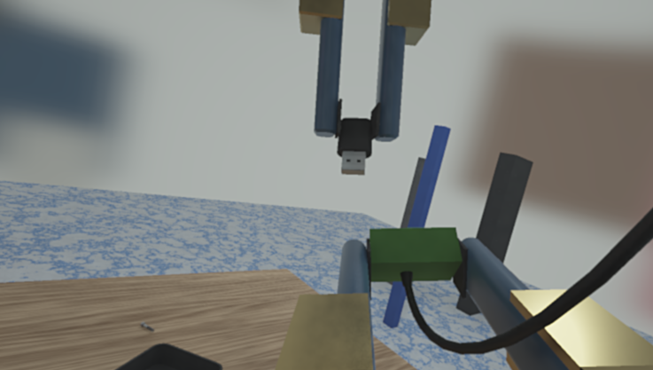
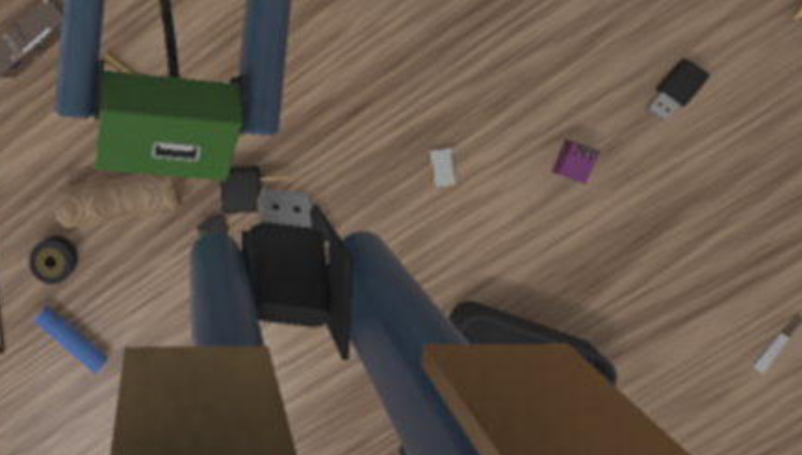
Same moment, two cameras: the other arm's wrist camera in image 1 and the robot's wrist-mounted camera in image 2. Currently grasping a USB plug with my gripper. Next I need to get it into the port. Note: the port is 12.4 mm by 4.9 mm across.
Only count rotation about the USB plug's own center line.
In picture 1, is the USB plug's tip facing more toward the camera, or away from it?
Toward

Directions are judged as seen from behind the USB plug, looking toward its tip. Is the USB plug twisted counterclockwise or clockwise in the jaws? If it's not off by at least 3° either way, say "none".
Clockwise
